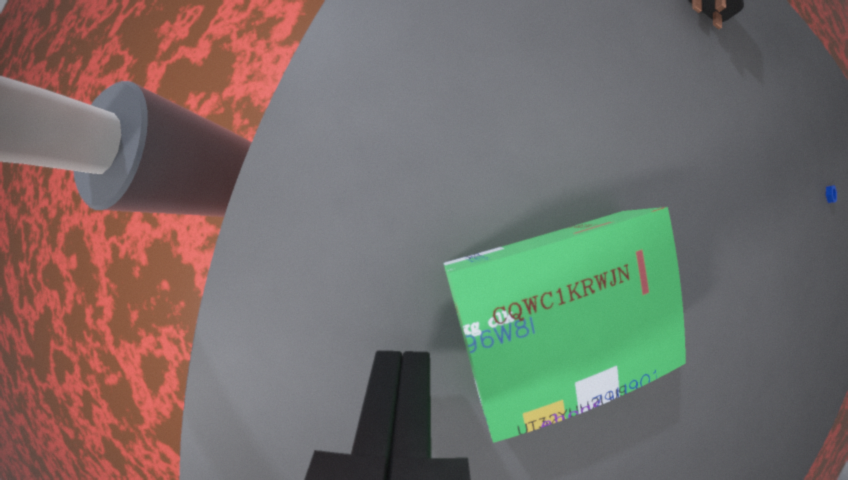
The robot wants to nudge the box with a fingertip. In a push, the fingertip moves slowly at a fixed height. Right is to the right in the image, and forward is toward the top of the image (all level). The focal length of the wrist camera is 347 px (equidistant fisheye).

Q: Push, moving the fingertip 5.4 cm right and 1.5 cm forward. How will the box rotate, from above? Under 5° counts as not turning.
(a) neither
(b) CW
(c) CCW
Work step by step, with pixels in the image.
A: The push goes from (403, 368) to (516, 336).
In the image, it goes mostly right.
The center of mass is at (572, 317).
The push's line passes through the center of mass.
Pushing right, through the center of mass, slides it with almost no turn.
Answer: a

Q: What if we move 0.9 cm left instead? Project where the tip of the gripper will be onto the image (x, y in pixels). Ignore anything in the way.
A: (384, 368)

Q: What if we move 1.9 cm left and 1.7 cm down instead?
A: (369, 355)

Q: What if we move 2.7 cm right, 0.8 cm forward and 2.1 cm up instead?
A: (465, 371)

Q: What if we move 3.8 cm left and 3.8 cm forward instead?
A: (322, 289)

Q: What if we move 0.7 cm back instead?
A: (404, 381)

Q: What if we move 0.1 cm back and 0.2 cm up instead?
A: (401, 371)

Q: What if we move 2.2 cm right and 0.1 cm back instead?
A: (448, 371)

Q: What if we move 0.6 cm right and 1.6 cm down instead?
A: (416, 357)
